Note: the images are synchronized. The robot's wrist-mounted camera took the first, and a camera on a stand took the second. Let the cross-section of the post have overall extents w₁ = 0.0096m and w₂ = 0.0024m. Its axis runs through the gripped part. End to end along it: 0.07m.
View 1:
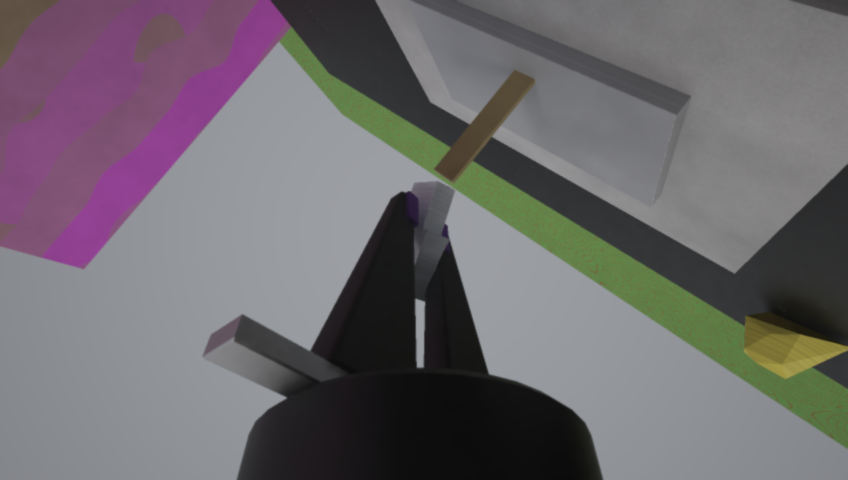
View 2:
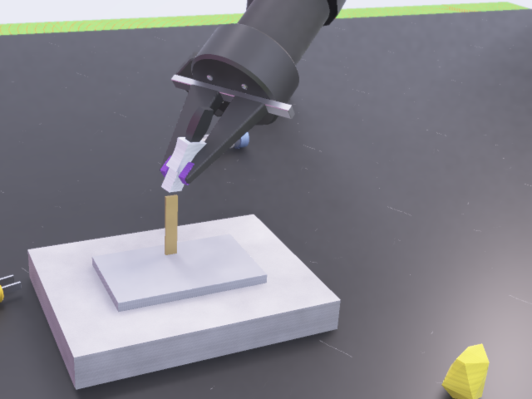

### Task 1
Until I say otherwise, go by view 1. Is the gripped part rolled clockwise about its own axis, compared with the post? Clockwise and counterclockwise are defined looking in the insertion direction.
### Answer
no
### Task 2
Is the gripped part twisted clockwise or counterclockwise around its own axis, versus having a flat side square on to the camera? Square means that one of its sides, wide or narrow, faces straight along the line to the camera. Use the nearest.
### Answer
clockwise
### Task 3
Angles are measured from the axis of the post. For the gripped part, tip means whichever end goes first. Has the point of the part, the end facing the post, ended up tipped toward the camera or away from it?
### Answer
Away from it
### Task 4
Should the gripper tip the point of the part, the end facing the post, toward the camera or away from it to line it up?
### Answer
Toward the camera
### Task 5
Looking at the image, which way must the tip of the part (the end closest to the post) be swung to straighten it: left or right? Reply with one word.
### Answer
right
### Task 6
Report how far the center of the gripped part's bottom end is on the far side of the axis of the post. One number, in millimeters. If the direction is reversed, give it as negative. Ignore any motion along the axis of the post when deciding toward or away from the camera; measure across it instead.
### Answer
-1
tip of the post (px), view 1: (443, 176)
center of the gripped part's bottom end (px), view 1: (434, 186)
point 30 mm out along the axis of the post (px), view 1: (394, 237)
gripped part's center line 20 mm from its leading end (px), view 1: (418, 235)
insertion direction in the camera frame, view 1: [0.63, -0.78, 0.06]
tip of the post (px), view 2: (171, 196)
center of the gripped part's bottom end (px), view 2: (171, 188)
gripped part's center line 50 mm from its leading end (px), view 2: (196, 131)
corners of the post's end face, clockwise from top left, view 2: (165, 196), (176, 194), (177, 195), (166, 197)
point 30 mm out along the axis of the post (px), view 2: (171, 160)
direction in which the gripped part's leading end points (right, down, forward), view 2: [-0.41, 0.86, 0.31]
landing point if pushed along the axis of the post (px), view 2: (171, 195)
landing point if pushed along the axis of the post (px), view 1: (443, 175)
